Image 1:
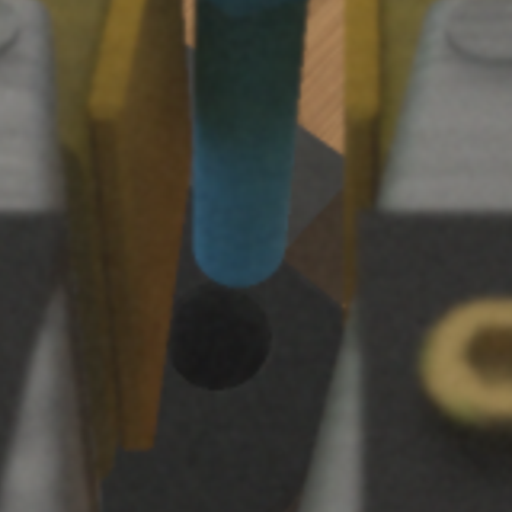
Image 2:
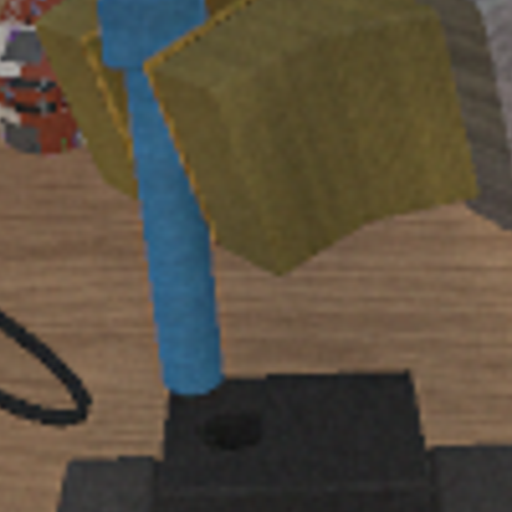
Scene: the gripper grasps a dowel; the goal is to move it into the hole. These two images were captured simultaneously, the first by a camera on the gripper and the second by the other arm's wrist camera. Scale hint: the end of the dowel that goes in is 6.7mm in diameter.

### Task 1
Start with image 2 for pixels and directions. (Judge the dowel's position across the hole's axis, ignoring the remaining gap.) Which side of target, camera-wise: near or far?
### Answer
Near.
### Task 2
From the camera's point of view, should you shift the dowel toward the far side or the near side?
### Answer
The far side
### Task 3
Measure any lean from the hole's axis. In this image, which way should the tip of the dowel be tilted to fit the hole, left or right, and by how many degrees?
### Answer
Left, 2 degrees
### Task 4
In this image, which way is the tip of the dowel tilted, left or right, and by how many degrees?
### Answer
Right, 2 degrees
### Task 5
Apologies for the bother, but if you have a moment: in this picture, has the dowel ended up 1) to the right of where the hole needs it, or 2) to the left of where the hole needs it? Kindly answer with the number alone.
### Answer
2
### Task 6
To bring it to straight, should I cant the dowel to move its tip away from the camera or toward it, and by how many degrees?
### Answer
Tip away from the camera, 2°
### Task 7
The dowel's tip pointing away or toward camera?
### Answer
toward
